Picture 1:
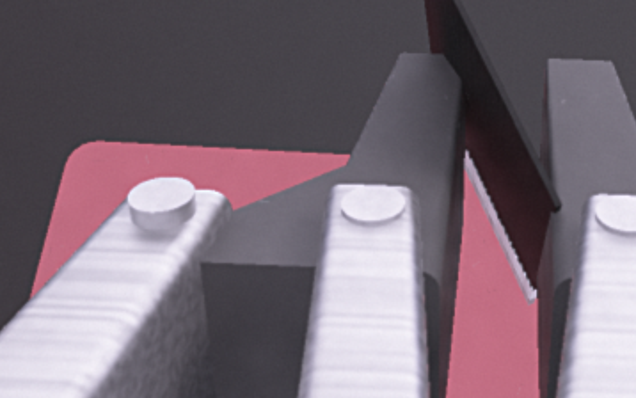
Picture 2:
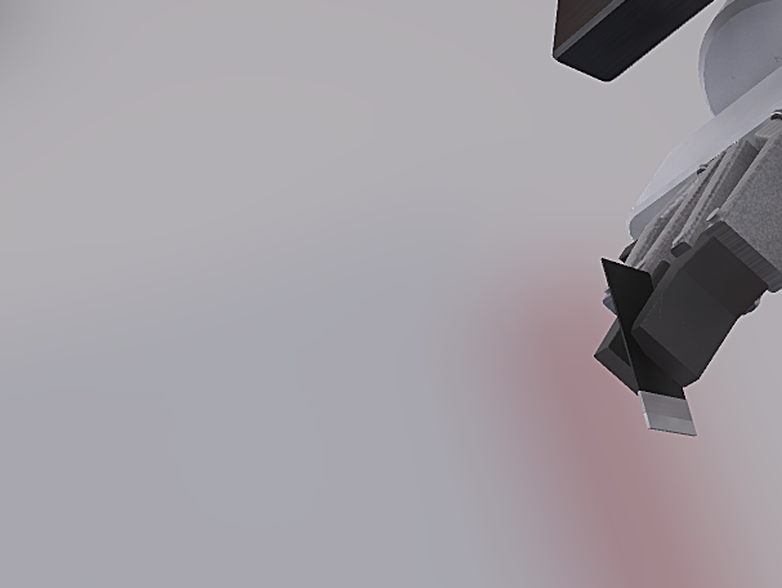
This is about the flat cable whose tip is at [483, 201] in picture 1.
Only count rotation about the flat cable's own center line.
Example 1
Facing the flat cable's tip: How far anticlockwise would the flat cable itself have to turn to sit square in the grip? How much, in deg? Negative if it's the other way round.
27
